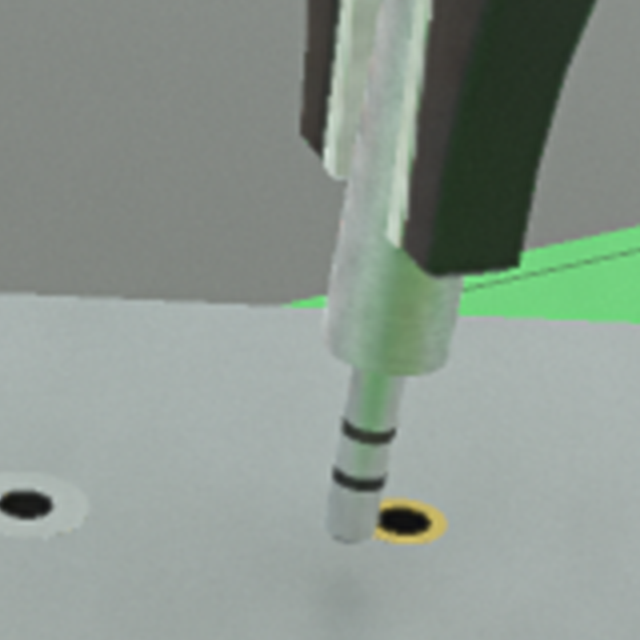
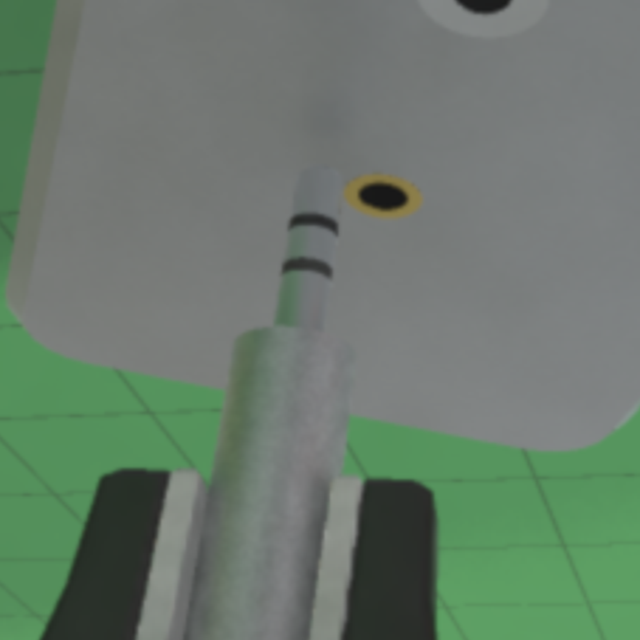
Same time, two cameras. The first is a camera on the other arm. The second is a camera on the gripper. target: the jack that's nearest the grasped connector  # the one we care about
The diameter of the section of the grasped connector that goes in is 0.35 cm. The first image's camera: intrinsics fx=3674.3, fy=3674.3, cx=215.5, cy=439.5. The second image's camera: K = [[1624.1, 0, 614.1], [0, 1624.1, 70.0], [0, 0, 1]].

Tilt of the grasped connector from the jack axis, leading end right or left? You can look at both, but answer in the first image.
left
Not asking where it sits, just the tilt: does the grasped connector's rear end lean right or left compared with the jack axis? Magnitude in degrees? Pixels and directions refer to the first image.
right, 5 degrees
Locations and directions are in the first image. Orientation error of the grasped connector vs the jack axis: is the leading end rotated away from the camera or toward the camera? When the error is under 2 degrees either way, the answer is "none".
toward
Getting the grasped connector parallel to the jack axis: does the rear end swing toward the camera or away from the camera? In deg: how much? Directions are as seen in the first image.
toward, 3 degrees
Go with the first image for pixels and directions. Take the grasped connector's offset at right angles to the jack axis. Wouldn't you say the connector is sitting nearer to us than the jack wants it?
Yes
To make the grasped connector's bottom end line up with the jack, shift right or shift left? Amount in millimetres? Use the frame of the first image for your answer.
right, 3.5 mm
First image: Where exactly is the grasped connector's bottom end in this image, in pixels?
x=347, y=534
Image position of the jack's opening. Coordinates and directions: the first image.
x=402, y=521
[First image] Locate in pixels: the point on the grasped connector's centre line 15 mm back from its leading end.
x=387, y=331
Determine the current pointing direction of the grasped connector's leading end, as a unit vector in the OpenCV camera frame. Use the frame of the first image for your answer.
[-0.15, 0.88, 0.46]
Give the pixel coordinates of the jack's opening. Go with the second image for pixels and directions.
x=383, y=196
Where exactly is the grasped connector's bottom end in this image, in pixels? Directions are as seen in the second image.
x=321, y=173
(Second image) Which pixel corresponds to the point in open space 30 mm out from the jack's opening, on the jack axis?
x=327, y=578
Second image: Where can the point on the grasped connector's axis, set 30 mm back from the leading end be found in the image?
x=260, y=588
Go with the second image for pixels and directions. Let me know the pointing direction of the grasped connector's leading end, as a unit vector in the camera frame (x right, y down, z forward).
[0.03, -0.84, 0.55]
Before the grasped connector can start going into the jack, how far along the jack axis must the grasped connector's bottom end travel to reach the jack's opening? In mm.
2.1 mm
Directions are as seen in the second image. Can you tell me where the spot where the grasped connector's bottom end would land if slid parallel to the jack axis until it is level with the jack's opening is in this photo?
x=325, y=150
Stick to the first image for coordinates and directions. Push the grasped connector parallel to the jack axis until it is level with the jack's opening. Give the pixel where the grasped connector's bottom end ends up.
x=345, y=561
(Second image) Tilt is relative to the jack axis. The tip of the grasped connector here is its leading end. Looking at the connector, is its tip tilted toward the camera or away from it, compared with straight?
toward
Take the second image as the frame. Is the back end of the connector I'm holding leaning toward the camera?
No.
